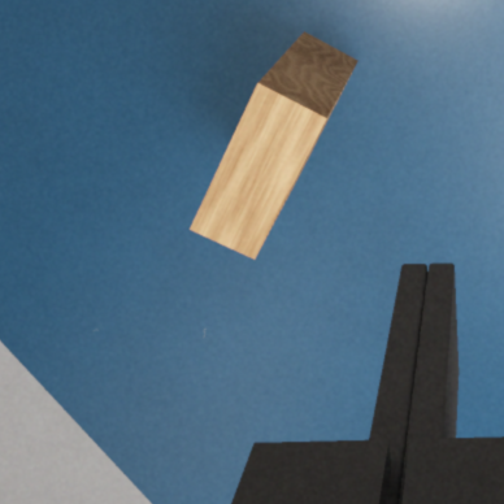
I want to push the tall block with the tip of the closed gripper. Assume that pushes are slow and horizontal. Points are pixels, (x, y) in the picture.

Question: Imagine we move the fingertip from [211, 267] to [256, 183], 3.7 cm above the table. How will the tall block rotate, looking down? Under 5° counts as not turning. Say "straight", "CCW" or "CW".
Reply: straight
